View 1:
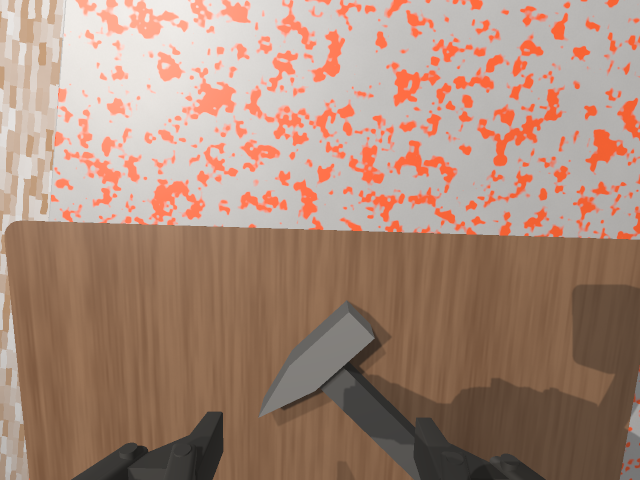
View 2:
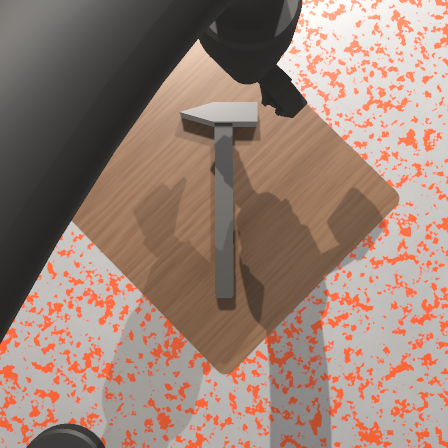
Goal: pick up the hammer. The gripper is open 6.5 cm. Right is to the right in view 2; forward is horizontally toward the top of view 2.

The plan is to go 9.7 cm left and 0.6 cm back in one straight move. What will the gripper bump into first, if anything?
Nothing
